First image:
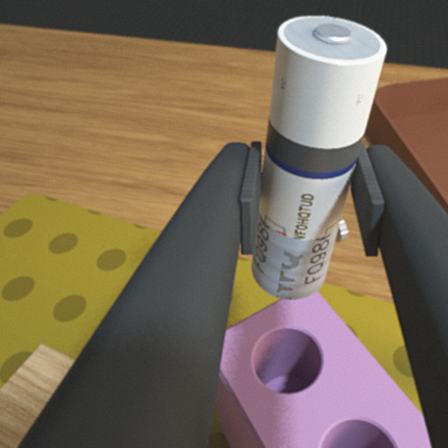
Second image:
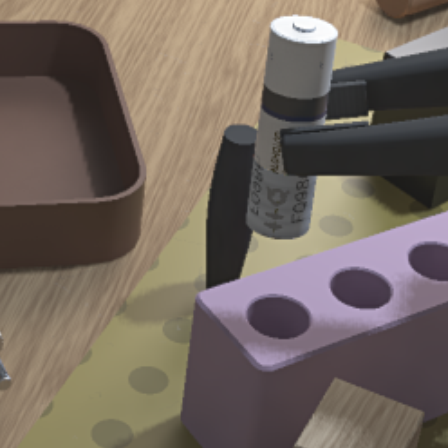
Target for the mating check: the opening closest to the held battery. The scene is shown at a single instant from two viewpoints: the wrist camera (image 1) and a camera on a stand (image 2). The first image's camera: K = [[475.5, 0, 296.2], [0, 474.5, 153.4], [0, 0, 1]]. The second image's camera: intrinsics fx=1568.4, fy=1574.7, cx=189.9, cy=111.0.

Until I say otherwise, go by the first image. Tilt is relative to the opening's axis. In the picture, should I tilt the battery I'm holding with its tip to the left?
No
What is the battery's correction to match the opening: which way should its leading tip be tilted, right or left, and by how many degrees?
Right, 7 degrees
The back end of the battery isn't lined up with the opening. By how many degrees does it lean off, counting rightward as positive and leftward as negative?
+7°
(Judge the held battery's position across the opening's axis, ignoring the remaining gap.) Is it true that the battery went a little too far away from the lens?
Yes
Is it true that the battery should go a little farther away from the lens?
No
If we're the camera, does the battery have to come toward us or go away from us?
toward us
